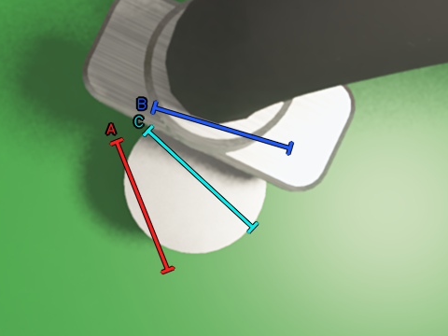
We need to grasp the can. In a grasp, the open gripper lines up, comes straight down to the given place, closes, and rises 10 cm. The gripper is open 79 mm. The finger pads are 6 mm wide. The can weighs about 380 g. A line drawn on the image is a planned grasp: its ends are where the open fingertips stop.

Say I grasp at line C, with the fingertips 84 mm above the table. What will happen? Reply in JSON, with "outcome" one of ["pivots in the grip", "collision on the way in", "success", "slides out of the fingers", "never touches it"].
{"outcome": "success"}
